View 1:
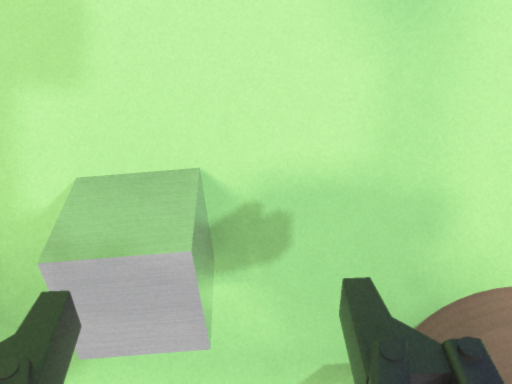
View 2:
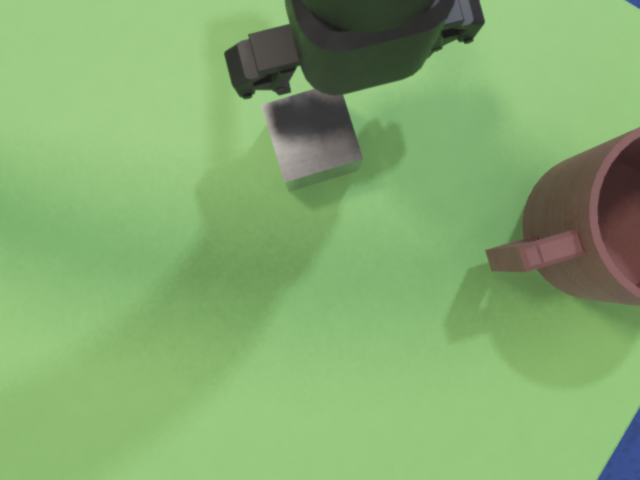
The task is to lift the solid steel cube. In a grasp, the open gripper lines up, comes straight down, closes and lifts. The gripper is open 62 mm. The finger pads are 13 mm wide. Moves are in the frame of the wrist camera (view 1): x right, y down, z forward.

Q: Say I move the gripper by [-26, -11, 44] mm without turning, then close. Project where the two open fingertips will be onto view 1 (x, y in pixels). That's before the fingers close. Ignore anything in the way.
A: [45, 242] and [238, 234]

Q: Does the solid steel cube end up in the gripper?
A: Yes.

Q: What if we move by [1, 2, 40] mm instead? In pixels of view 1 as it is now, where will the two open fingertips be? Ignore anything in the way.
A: [125, 285] and [322, 277]

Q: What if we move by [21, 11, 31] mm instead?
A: [185, 320] and [394, 311]
